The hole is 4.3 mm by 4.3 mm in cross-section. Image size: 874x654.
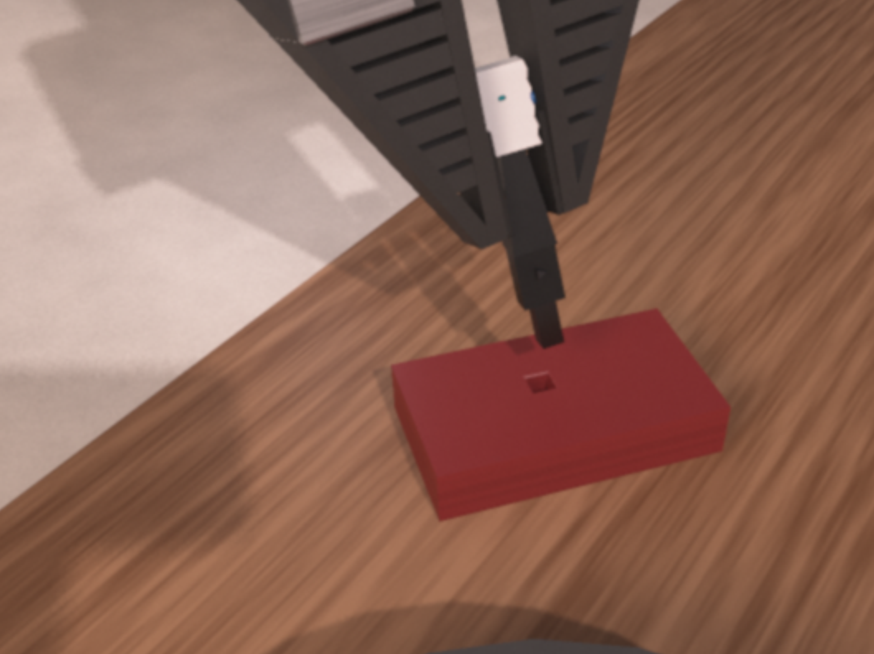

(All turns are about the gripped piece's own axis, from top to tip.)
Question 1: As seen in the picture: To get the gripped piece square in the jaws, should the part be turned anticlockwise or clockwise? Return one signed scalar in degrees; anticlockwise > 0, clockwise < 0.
16.1
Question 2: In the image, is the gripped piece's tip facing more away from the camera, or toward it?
away
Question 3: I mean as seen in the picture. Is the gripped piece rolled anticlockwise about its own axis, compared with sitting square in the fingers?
no
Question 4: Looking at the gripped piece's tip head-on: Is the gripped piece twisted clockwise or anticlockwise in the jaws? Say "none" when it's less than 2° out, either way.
anticlockwise
